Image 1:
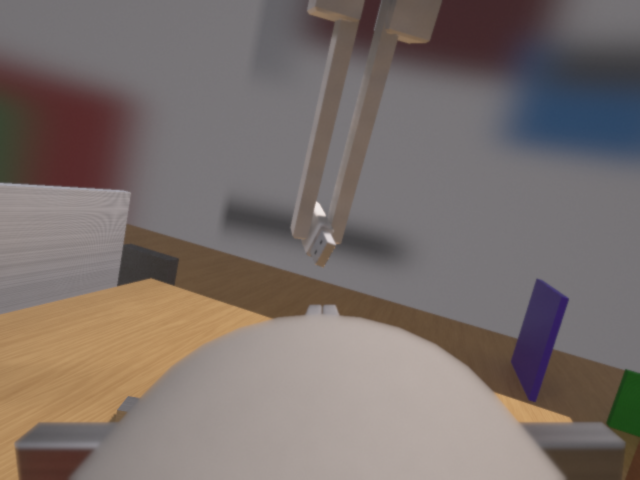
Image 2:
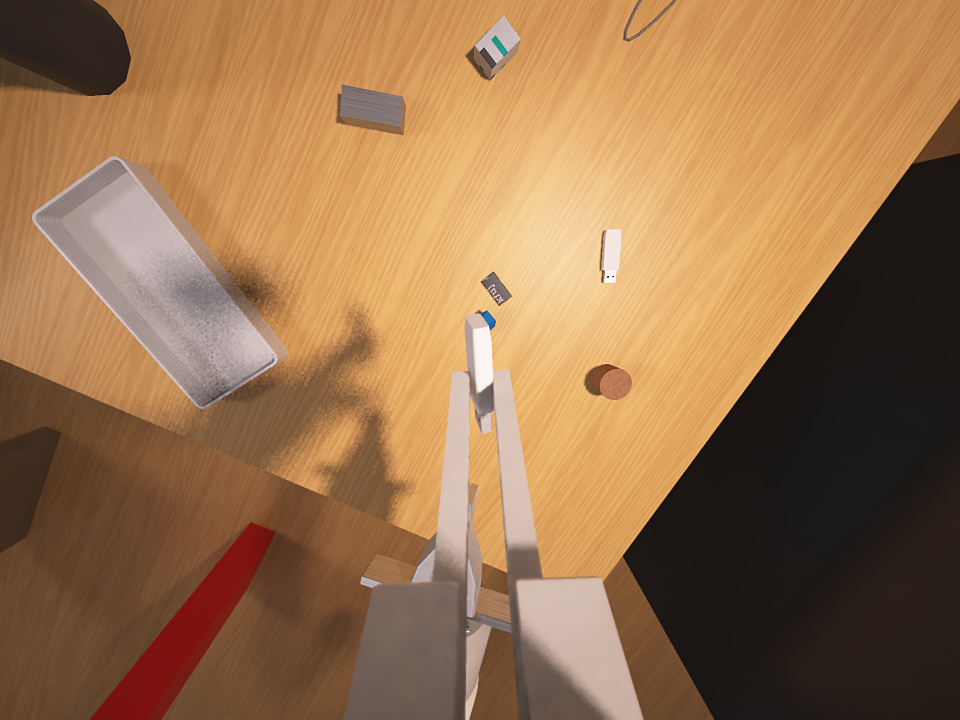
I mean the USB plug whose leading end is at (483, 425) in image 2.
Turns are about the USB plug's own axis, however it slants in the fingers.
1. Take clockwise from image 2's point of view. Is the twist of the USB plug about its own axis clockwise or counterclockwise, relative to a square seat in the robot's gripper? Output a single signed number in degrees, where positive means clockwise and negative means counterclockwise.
-14
